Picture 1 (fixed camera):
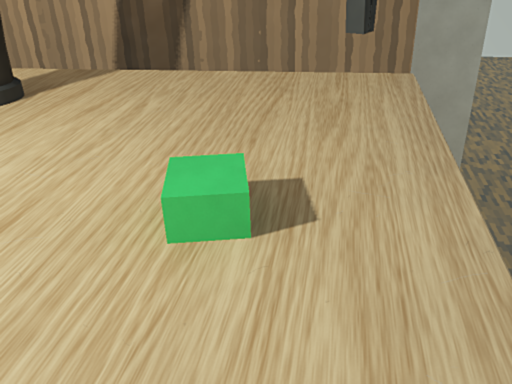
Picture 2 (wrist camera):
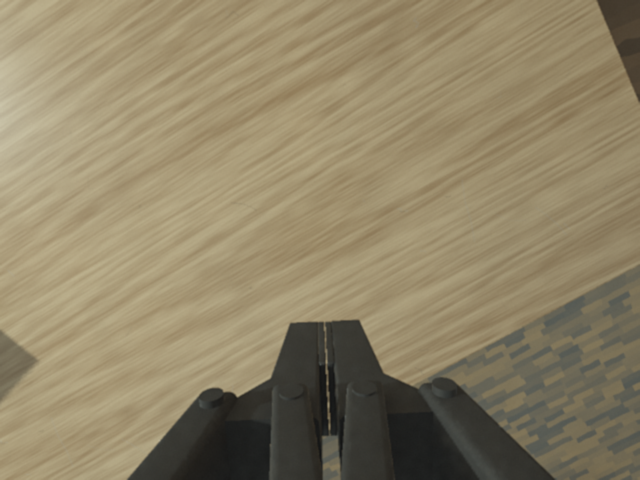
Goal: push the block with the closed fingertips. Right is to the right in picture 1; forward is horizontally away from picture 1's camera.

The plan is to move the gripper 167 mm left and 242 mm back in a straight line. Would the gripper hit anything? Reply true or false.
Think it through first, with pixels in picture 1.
Path of the gripper's tip: (359, 31) to (119, 120)
Height above the table: 81 mm to 81 mm
Nothing is in the way.
Answer: false
